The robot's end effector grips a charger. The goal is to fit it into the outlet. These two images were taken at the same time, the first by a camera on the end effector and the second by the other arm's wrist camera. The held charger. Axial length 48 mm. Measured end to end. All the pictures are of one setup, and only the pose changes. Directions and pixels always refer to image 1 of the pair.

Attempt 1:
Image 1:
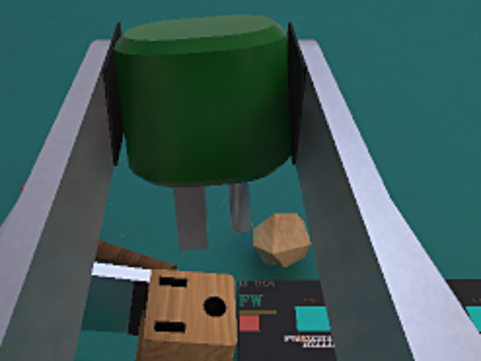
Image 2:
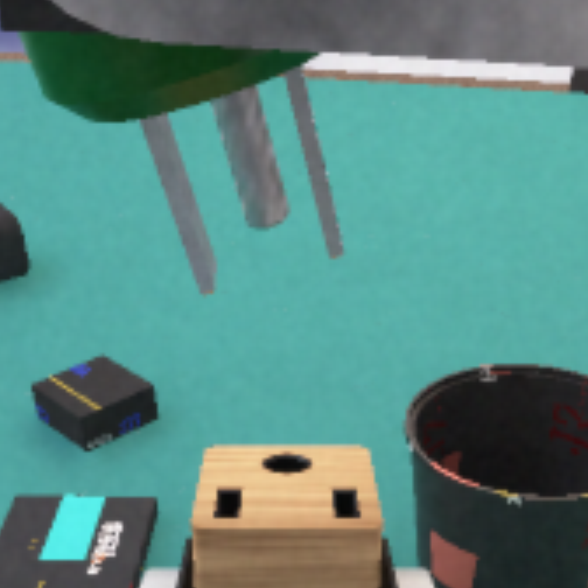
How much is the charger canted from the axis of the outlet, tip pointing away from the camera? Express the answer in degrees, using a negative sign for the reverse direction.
-14
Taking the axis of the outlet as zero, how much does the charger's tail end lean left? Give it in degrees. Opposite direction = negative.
13
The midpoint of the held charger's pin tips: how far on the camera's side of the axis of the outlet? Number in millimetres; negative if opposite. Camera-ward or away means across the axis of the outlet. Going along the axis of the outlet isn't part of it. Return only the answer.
-2.0
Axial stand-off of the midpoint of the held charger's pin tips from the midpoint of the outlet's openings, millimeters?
25.0 mm

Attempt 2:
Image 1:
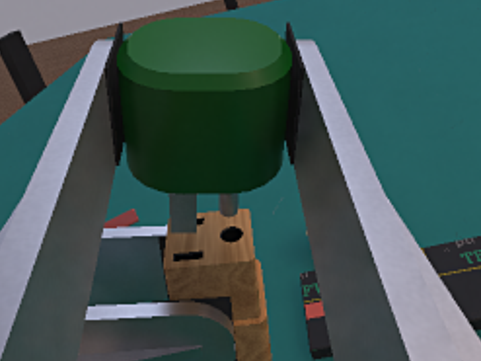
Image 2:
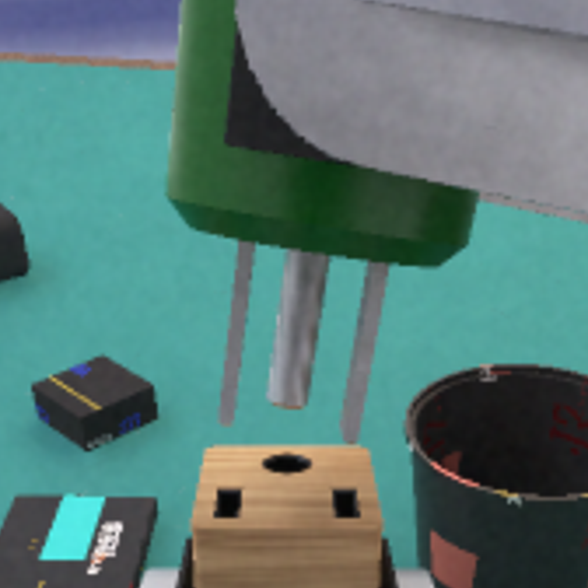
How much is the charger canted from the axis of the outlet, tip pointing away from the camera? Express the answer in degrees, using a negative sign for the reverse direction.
9
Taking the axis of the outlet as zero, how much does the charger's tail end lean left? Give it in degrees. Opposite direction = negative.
-6
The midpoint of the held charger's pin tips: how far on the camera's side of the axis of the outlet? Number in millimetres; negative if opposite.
0.0
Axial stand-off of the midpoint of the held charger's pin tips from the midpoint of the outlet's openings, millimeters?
7.8 mm

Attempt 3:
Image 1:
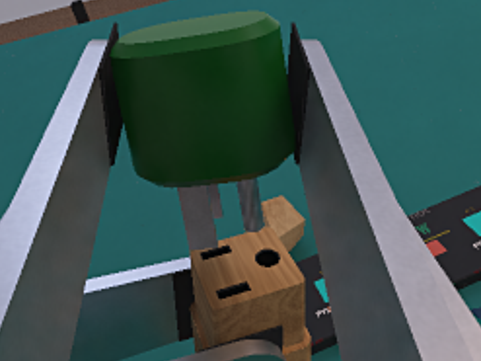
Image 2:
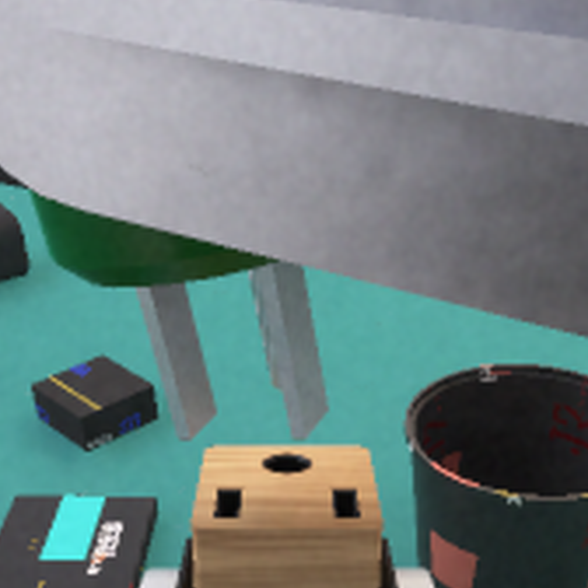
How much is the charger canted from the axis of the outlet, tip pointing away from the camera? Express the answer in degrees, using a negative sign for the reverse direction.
-10
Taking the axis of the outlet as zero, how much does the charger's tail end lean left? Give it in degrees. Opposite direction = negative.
6
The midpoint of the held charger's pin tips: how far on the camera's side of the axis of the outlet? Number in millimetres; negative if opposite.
-0.6
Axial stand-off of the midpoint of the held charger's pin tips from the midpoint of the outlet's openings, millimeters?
9.9 mm

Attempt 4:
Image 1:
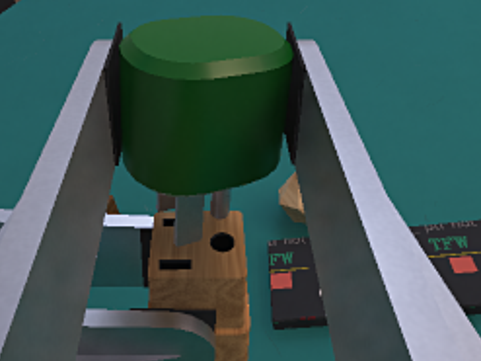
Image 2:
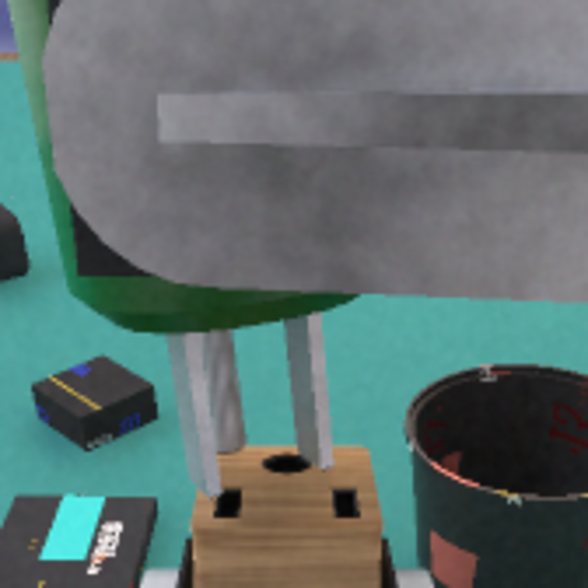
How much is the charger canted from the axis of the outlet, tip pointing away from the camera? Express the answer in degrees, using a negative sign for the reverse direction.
-6
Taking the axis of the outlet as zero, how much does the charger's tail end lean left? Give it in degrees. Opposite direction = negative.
-3
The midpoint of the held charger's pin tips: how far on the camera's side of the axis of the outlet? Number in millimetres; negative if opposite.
-4.7
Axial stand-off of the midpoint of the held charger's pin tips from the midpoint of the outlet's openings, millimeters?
2.5 mm

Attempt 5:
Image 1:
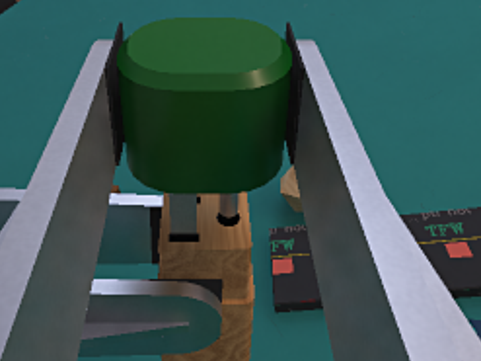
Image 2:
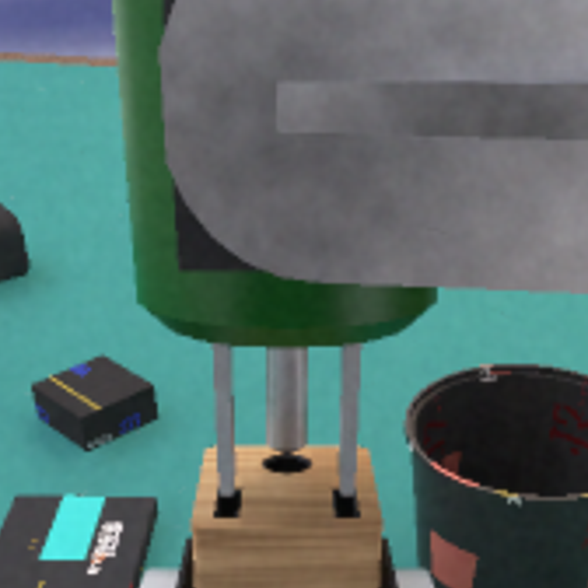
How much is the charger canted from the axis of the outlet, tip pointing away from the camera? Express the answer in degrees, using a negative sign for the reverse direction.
0
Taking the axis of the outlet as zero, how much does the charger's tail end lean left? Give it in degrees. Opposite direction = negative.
0
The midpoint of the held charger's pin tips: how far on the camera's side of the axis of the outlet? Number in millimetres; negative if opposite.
0.0
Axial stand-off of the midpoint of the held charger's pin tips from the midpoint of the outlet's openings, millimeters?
2.1 mm

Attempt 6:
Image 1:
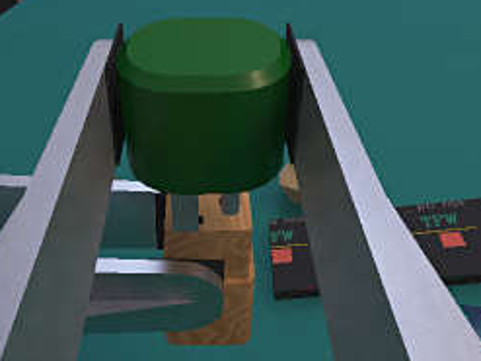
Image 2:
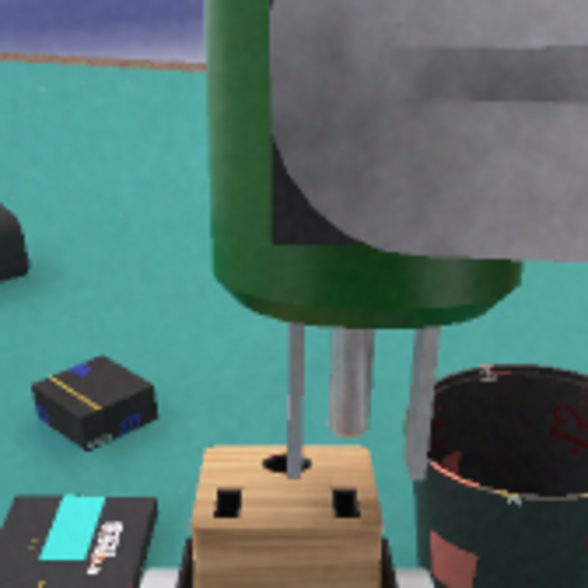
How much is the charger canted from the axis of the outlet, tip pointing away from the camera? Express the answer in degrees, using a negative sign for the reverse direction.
1
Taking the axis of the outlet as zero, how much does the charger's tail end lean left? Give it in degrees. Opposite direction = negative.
1
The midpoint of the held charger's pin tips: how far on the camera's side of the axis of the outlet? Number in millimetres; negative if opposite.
7.1
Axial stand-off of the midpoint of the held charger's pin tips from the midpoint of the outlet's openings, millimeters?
4.0 mm
